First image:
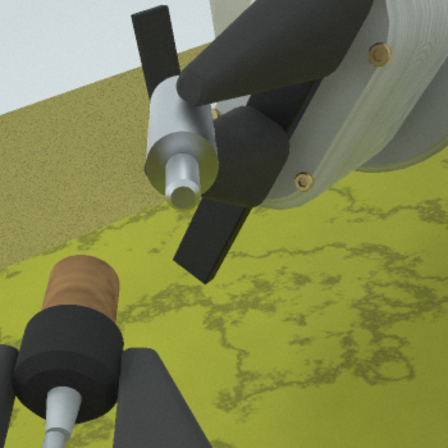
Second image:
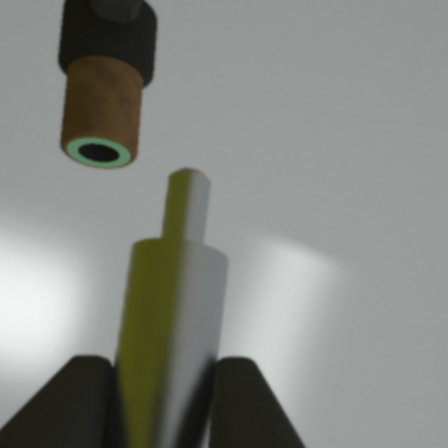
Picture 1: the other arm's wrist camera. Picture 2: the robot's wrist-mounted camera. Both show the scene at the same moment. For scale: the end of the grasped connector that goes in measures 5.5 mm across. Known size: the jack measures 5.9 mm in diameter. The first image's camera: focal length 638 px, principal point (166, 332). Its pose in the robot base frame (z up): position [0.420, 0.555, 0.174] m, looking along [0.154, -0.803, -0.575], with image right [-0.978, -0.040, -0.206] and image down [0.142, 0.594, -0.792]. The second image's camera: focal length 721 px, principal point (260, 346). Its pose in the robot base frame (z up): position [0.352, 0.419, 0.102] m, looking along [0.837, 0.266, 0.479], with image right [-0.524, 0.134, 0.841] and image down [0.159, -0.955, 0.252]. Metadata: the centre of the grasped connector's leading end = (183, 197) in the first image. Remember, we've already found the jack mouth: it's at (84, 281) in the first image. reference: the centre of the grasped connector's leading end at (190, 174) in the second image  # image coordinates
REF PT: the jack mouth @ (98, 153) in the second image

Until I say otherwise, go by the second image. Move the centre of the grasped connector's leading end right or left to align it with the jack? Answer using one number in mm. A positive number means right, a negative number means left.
-12.4
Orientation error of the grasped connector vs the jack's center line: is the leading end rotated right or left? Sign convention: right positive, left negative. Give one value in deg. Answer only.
3.7
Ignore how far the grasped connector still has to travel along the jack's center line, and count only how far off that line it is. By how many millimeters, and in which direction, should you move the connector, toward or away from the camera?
13.5 mm away from the camera
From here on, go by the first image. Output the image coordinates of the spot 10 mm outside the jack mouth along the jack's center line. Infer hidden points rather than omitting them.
(91, 244)
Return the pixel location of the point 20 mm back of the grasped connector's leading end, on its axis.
(181, 145)
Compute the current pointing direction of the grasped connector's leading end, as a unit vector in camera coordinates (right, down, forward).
[-0.01, 0.63, -0.77]
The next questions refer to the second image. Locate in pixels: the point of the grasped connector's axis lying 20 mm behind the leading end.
(170, 326)
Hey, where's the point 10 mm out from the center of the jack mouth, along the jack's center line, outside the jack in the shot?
(93, 217)
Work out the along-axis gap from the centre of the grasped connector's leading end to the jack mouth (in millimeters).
8.1
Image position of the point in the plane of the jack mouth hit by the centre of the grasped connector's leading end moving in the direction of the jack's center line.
(194, 117)
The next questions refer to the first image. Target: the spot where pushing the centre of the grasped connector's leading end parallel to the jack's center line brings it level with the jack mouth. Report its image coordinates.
(183, 227)
